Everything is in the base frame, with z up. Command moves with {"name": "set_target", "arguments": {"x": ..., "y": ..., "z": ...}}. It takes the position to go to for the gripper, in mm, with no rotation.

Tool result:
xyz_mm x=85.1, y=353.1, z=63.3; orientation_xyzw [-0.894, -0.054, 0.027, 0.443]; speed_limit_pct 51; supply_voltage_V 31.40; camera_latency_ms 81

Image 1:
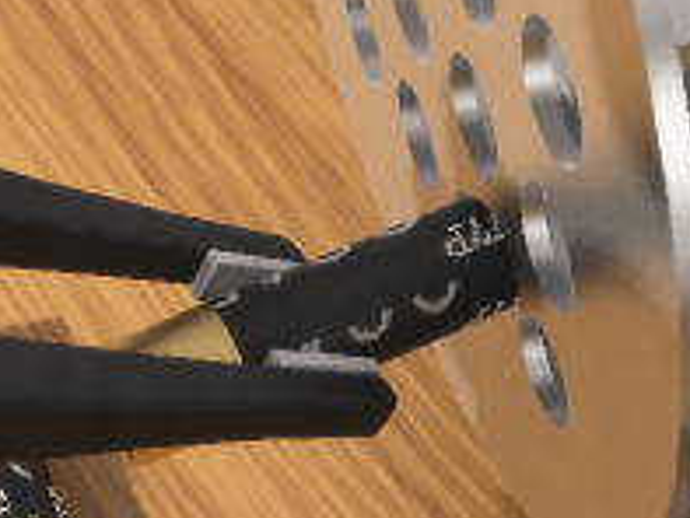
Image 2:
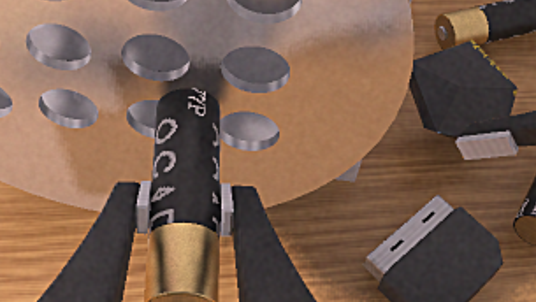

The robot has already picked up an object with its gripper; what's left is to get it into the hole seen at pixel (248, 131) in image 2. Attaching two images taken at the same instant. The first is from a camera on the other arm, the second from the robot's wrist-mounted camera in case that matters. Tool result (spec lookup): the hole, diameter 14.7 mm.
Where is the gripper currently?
x=85.1, y=353.1, z=63.3
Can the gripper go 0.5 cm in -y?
{"name": "set_target", "arguments": {"x": 85.1, "y": 348.1, "z": 63.3}}
